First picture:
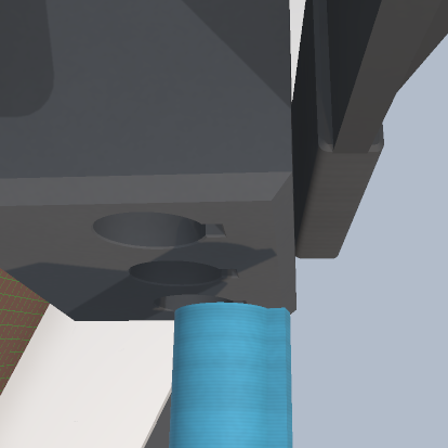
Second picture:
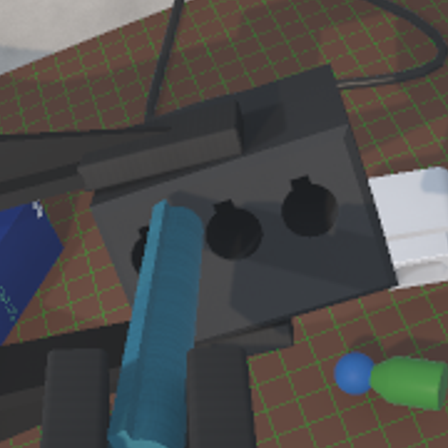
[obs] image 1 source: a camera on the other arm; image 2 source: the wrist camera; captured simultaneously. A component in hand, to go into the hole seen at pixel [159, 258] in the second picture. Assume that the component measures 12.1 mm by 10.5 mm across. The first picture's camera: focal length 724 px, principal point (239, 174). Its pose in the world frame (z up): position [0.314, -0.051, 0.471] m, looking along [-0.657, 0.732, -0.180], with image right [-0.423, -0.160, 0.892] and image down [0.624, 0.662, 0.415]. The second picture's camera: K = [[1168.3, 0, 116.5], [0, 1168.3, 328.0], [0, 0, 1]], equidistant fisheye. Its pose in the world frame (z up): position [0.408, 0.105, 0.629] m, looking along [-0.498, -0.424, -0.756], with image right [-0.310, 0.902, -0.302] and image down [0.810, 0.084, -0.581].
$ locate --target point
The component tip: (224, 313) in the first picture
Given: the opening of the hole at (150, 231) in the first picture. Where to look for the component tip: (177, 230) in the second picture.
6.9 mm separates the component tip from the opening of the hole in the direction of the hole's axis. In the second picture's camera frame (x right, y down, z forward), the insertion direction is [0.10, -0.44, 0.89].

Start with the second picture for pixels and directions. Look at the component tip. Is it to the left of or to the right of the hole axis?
right
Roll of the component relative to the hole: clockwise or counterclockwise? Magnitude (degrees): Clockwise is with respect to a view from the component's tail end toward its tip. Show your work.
Across its tip, its midline runs from (155, 242) to (200, 218)
Matched to the hole, that would run from (153, 238) to (201, 222)
So it's rolled about 10° counterclockwise
=> counterclockwise, 10 degrees
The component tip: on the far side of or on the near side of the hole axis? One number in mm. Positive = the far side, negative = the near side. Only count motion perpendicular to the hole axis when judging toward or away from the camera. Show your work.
The second picture: tip at (177, 230), hole at (159, 258)
The first picture: tip at (224, 313), hole at (150, 231)
Let g be the gap along the axis, d the offset away from the second picture's camera, and s the offset to the right in the second picture
s ≈ 2.8 mm
In the second picture it looks -6.0 mm out along the axis: 0.4 g + 0.92 d - 0.01 s = -6.0
In the first picture it looks 8.2 mm out along the axis: 0.95 g - 0.09 d + 0.3 s = 8.2
Solving: g = 6.9 mm, d = -9.5 mm
=> -9.5
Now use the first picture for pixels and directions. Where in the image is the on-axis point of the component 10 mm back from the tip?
(222, 411)
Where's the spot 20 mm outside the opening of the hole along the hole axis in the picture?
(137, 440)
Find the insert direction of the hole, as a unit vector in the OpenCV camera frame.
[0.01, -0.92, 0.39]
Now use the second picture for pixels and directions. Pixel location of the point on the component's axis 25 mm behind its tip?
(170, 281)
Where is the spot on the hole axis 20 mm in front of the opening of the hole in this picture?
(152, 298)
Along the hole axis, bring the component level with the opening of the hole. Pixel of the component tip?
(179, 218)
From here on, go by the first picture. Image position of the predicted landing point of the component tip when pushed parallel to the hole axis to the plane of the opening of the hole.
(225, 250)
